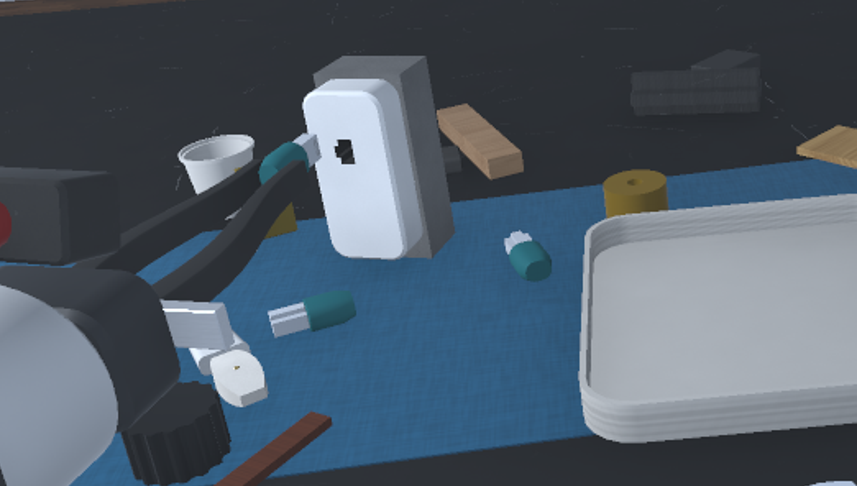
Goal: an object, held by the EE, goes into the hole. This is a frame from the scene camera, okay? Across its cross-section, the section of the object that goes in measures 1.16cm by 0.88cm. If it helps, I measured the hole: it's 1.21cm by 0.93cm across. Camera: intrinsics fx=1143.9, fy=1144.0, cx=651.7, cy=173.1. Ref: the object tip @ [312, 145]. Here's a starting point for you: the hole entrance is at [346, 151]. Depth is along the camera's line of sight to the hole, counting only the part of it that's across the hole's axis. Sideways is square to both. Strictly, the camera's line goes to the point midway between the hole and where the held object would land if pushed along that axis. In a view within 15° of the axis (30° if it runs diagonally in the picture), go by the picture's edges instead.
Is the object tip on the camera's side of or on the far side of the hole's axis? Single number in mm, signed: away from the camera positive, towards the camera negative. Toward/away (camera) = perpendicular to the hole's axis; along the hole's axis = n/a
1.1
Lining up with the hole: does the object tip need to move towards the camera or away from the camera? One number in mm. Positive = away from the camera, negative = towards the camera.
-1.1
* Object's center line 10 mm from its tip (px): [301, 154]
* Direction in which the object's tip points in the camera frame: [0.24, -0.41, 0.88]
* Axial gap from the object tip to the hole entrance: 14.5 mm
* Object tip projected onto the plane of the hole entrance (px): [328, 133]
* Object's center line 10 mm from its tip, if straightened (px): [301, 153]
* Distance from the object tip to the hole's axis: 11.3 mm
